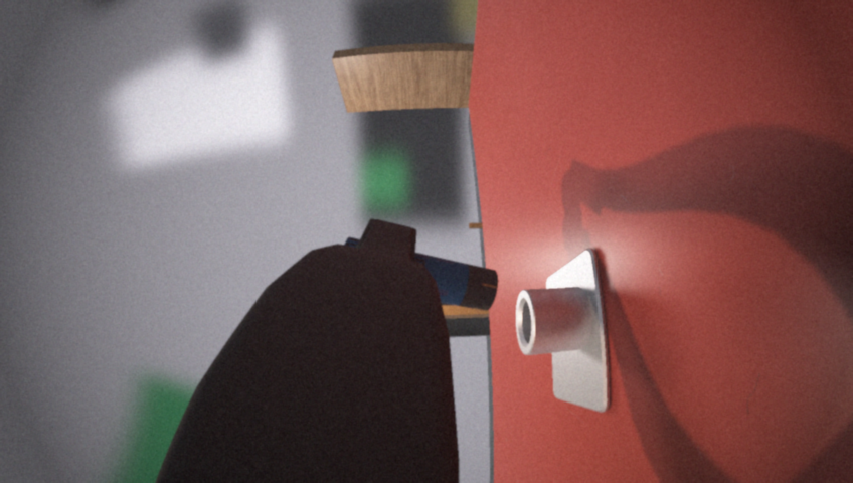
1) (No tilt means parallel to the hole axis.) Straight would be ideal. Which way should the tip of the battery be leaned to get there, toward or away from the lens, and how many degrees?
Toward the lens, 9°
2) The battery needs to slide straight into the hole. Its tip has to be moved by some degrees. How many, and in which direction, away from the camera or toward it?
9 degrees, toward the camera.
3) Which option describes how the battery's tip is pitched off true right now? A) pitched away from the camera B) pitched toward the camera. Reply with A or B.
A
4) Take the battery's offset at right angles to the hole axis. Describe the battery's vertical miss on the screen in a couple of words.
Too far up
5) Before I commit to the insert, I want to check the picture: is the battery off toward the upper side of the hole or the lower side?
It's off toward the upper side in the picture.
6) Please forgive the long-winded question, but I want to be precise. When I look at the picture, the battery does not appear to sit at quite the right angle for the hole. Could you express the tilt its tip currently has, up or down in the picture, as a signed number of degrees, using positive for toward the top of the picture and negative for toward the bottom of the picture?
-12°
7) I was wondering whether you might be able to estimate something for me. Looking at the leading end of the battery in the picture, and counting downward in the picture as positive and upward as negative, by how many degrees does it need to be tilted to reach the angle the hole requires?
-12°
